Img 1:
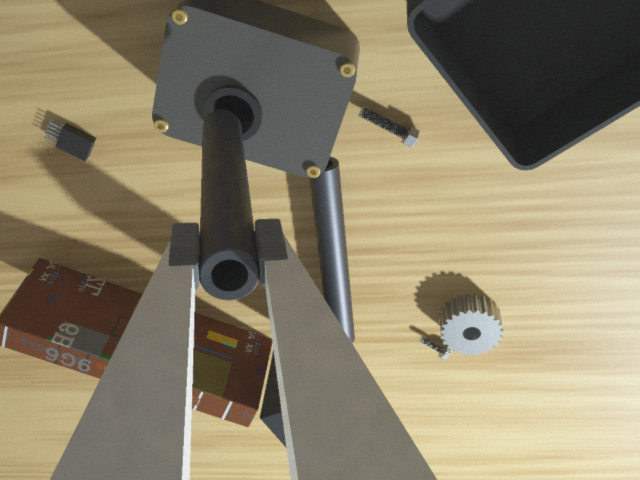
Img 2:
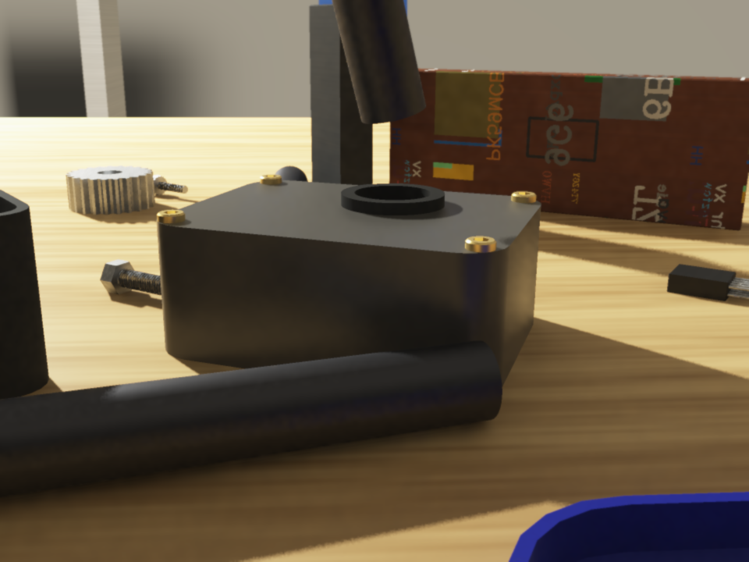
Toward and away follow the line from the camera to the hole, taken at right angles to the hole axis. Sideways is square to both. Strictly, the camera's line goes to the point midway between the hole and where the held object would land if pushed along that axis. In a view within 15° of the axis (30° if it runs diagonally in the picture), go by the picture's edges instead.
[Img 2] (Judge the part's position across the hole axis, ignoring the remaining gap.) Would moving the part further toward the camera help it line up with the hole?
No
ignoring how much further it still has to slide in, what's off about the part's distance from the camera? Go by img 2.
it's too close
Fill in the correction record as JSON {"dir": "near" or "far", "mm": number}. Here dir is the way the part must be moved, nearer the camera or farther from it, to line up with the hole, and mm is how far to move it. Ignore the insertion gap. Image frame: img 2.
{"dir": "far", "mm": 4}
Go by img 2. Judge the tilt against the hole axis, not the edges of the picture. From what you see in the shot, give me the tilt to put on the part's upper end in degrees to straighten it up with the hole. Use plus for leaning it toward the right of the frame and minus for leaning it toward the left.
14°
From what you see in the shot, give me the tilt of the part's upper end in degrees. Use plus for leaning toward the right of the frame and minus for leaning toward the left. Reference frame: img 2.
-14°
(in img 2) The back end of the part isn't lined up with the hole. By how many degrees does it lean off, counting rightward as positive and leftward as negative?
-14°
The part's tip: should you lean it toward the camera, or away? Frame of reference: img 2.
toward
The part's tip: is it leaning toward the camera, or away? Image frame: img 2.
away
